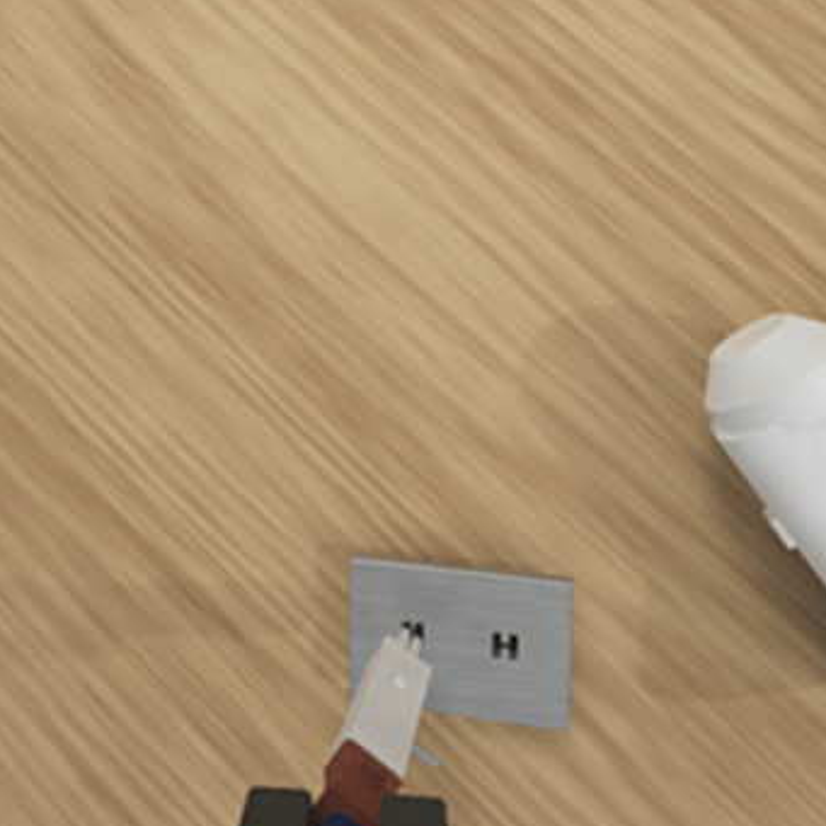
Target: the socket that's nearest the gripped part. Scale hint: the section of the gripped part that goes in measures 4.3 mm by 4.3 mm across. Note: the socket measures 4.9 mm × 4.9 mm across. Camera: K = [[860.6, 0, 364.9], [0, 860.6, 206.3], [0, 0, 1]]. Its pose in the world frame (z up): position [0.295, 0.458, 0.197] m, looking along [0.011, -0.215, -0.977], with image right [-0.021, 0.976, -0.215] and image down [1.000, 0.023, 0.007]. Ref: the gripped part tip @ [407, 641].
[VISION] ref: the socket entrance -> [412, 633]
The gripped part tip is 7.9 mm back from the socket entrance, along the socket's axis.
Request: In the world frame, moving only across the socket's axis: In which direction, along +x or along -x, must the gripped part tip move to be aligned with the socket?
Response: +x
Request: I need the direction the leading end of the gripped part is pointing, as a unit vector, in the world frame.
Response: [0.00, 0.00, -1.00]
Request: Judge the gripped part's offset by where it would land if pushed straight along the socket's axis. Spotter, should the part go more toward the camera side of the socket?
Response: No
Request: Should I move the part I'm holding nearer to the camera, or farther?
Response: I should move it farther.
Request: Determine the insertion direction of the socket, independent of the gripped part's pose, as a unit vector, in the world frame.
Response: [0.00, 0.00, -1.00]
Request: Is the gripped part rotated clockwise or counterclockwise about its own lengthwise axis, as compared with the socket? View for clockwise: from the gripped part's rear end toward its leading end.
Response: clockwise
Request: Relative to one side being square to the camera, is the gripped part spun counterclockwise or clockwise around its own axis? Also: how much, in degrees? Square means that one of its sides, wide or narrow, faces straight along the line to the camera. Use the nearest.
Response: Can't tell exactly from this view: probably between 18° clockwise and 12° counterclockwise. I'd look again from closer, or from another side.
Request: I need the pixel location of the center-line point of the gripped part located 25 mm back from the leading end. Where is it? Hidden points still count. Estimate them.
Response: [385, 709]
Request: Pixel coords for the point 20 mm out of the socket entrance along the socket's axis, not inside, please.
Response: [396, 683]
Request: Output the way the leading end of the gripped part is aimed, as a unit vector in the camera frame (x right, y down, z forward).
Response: [0.22, -0.01, 0.98]
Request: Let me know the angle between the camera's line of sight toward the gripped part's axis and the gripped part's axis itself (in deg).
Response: 29
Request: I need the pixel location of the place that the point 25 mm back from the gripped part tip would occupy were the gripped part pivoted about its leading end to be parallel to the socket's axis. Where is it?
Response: [385, 709]
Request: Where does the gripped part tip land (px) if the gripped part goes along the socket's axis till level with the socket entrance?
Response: [413, 623]
